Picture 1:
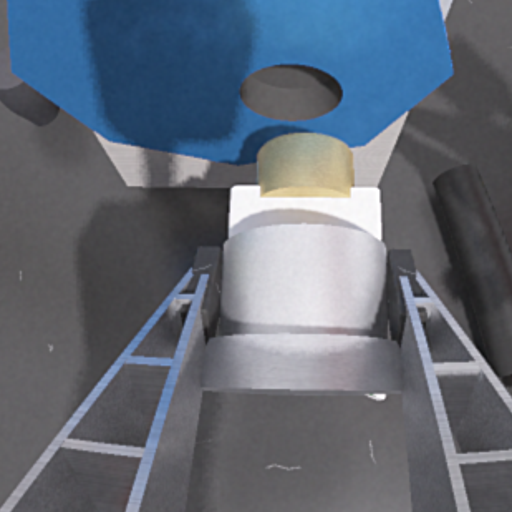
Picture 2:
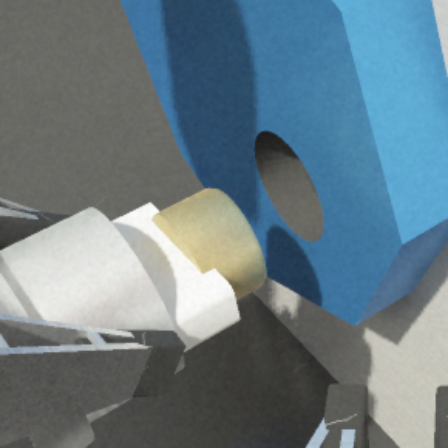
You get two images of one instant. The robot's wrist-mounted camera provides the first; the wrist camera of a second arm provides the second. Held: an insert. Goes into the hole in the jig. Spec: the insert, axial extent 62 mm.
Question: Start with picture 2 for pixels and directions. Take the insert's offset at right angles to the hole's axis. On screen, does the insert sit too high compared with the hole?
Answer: No
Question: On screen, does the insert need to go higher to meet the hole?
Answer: Yes
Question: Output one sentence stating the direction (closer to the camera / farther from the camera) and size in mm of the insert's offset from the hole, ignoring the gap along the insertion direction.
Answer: The insert is 1.3 mm closer to the camera.
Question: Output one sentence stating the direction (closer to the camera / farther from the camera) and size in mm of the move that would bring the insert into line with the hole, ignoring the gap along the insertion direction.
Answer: Move it 1.3 mm farther from the camera.
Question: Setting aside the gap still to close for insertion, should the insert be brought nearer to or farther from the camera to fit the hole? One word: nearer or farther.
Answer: farther
